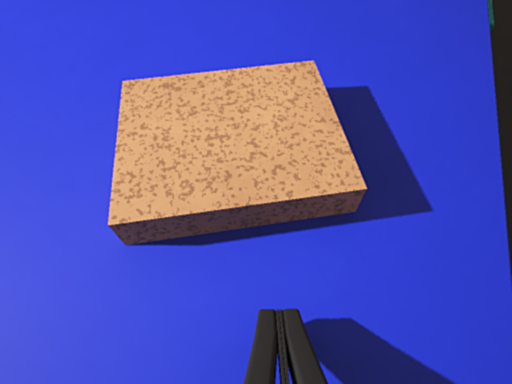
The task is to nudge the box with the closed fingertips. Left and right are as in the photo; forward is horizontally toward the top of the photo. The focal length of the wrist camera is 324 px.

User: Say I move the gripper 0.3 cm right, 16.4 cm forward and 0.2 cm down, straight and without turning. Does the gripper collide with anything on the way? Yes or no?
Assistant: Yes

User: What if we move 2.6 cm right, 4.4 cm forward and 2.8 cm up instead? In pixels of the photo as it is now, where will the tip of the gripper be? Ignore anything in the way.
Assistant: (329, 213)
